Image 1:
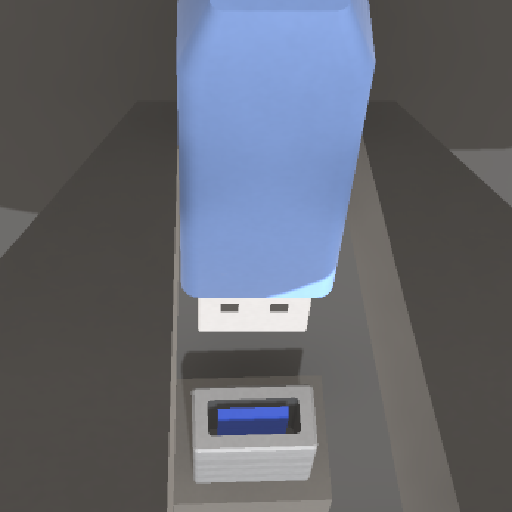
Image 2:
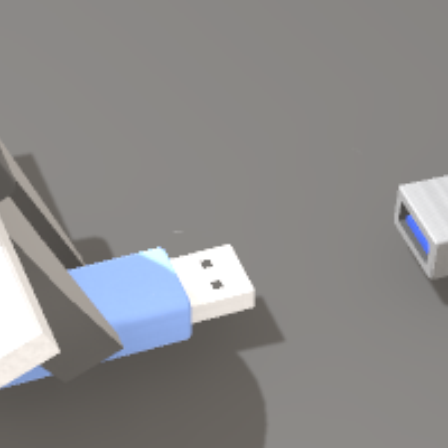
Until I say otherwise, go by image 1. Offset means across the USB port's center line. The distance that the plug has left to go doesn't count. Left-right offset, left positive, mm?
1.5 mm
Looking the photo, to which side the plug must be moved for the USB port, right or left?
Right
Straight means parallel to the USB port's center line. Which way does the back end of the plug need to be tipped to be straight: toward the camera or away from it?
The back end needs to be tipped toward the camera.
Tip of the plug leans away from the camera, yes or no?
No
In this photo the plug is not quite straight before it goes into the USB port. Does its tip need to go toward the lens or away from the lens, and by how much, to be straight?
Away from the lens, 4°
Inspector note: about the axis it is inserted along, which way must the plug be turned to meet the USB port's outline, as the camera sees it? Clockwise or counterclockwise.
counterclockwise
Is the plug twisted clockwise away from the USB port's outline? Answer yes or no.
Yes
